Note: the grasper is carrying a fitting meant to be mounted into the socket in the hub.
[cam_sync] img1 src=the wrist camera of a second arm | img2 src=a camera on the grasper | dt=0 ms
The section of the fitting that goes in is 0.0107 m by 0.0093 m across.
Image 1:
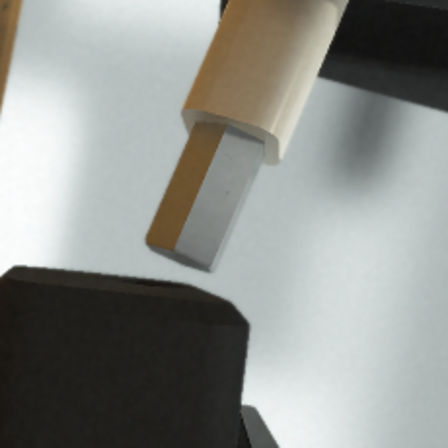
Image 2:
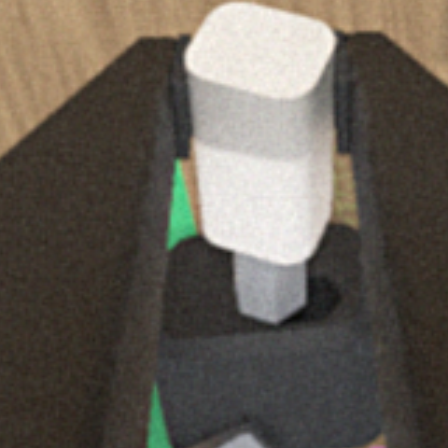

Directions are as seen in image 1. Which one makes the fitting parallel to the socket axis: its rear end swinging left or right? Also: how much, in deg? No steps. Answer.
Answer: left, 16°

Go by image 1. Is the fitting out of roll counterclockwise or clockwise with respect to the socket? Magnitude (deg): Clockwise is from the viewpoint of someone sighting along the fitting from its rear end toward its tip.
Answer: clockwise, 21°

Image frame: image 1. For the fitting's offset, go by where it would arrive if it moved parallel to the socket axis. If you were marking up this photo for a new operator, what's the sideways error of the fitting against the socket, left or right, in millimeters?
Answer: Right, 4.3 mm

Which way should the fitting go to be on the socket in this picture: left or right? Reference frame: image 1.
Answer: left

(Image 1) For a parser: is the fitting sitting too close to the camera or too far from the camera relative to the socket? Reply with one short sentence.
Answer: It is too close to the camera.

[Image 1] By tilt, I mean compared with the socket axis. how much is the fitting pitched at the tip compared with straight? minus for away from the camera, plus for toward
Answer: +9°

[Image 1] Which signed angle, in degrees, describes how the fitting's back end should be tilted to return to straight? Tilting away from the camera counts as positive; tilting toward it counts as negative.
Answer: -9°
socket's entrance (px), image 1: (144, 281)
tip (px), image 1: (178, 258)
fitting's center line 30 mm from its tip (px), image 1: (265, 58)
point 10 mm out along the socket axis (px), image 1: (151, 210)
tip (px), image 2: (270, 293)
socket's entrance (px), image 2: (302, 296)
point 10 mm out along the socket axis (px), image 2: (294, 241)
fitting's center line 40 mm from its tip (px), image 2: (262, 100)
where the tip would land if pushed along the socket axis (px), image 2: (273, 314)
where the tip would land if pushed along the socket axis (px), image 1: (175, 287)

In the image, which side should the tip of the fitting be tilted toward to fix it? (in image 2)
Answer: Right

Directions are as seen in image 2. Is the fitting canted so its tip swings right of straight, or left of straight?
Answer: Left
